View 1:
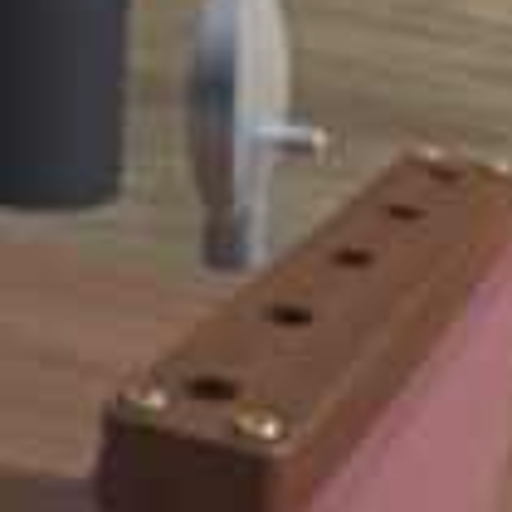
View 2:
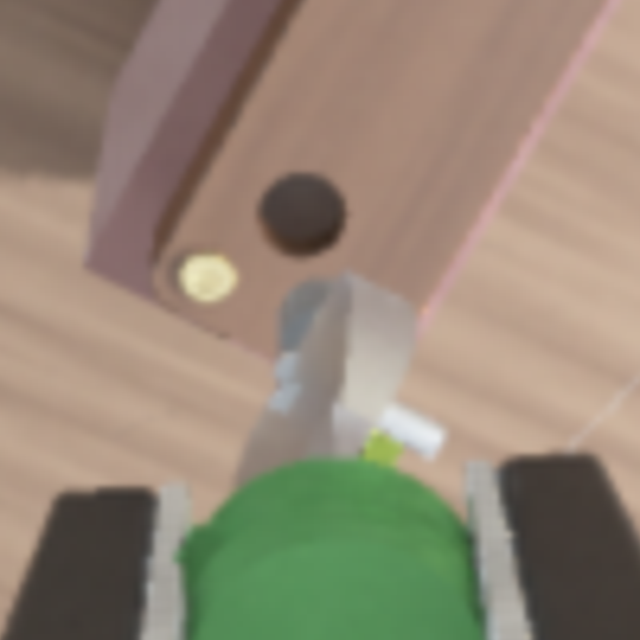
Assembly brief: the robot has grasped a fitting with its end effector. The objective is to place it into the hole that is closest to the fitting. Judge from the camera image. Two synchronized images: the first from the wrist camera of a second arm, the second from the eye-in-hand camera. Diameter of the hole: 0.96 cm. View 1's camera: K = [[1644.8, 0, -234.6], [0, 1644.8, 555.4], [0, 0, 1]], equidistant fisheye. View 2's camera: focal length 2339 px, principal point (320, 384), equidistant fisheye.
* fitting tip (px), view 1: (232, 263)
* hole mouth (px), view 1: (208, 388)
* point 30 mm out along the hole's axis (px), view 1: (225, 189)
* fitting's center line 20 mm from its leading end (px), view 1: (238, 122)
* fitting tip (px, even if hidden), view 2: (321, 317)
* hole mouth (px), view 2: (302, 215)
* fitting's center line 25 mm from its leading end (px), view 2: (325, 408)
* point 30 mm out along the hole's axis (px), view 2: (313, 307)
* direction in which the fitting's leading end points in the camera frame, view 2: [-0.01, -0.34, 0.94]
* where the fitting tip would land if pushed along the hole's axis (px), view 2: (312, 253)
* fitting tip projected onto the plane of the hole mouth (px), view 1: (219, 400)
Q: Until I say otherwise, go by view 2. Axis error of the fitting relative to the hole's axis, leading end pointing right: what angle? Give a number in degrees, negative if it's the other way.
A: +2
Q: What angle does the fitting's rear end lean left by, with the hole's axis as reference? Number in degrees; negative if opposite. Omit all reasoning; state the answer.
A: +2
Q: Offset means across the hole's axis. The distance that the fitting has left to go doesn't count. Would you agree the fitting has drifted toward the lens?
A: No
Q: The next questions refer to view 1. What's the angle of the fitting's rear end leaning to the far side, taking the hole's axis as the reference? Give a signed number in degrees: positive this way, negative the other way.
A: 0
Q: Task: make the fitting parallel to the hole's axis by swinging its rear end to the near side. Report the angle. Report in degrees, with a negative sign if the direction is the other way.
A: 0
